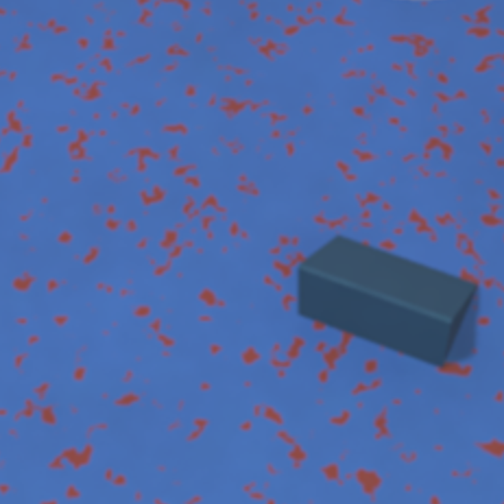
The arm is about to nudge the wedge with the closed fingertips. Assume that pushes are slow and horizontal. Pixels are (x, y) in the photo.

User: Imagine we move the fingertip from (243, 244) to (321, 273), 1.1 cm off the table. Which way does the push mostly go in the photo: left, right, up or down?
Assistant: right

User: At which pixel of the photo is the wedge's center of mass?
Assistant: (384, 296)

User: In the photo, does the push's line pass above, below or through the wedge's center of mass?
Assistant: Through it

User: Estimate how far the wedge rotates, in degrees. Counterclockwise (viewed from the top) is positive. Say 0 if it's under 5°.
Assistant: 0
